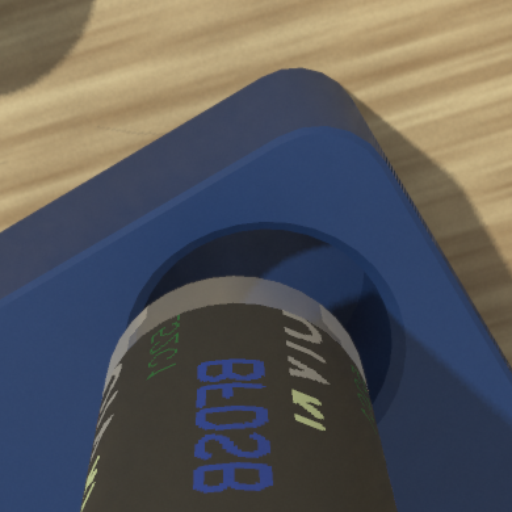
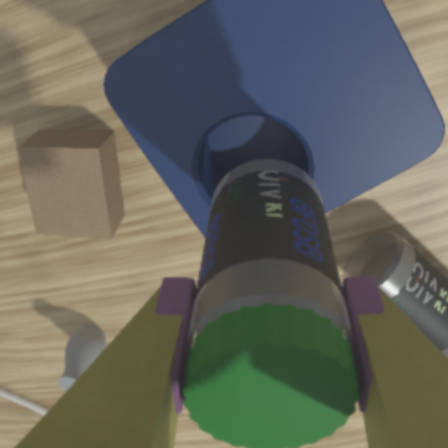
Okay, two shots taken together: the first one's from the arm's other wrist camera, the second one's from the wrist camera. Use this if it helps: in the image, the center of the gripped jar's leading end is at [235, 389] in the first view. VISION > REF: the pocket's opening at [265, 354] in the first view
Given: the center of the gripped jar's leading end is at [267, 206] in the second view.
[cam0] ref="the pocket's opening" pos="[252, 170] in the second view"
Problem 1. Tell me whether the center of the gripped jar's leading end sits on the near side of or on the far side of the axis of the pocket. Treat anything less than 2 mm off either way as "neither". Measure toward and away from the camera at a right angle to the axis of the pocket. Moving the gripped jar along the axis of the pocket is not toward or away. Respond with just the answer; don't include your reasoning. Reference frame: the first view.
Near side

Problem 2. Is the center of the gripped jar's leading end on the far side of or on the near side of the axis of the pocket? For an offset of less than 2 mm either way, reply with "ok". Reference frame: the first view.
Near side

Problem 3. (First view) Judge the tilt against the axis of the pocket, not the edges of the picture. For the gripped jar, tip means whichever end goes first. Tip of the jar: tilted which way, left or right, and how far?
2° to the right

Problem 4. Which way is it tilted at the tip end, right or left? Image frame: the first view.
right

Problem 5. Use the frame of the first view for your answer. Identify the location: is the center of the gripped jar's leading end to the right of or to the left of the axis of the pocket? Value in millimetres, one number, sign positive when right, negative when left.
-5.2

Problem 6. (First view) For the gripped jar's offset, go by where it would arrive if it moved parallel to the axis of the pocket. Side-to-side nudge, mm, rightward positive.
5.2 mm
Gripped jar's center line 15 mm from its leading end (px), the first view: [236, 444]
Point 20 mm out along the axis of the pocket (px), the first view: [273, 417]
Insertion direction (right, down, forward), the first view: [-0.03, -0.29, 0.96]
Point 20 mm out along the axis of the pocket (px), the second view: [250, 194]
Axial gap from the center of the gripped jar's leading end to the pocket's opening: 19.9 mm
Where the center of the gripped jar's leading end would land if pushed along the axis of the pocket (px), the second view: [268, 181]
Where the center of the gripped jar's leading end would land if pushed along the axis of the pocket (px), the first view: [229, 329]

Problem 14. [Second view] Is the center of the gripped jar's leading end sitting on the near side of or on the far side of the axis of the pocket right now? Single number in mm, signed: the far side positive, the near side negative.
4.2

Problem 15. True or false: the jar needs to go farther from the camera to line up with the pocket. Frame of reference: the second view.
False
